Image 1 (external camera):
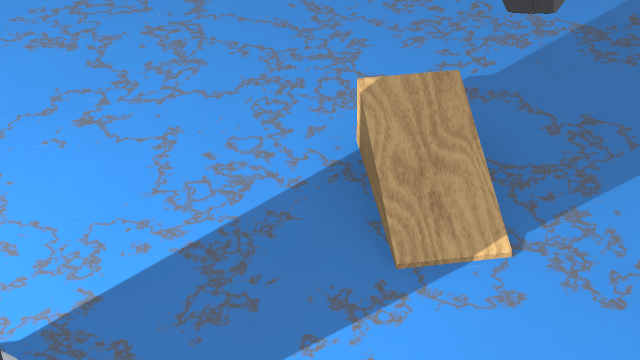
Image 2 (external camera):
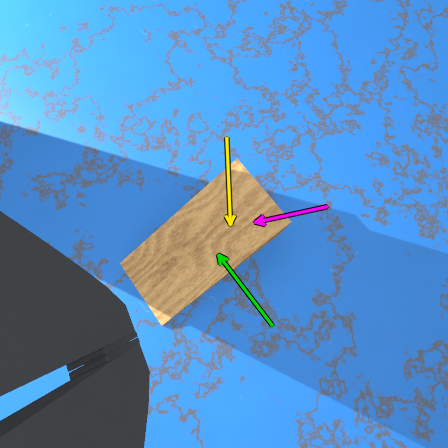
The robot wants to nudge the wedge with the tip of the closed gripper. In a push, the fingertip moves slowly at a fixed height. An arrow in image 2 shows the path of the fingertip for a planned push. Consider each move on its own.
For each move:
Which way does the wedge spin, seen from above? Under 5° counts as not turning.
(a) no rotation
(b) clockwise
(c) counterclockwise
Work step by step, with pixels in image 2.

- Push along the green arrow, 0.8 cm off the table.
Center of mass: (216, 233)
Path: (271, 325) to (218, 255)
Looking along the push, its line passes 0.8 cm left of the center of mass.
Pushing on the left turns it clockwise.
Answer: b

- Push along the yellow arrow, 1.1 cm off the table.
Center of mass: (216, 233)
Path: (226, 138) to (230, 224)
Looking along the push, its line passes 1.0 cm left of the center of mass.
Pushing on the left turns it clockwise.
Answer: b
